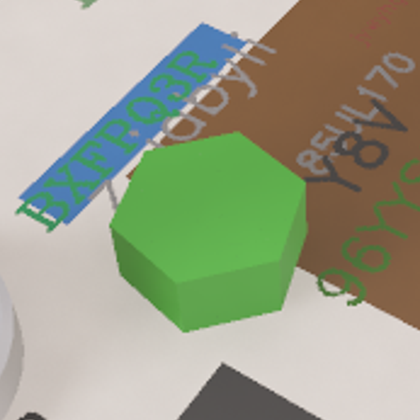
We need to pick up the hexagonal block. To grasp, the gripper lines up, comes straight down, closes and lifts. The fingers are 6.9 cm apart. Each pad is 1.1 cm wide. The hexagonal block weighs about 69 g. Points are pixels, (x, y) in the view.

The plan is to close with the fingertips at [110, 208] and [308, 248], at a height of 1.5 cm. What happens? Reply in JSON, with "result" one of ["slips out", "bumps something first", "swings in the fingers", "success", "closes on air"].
{"result": "success"}
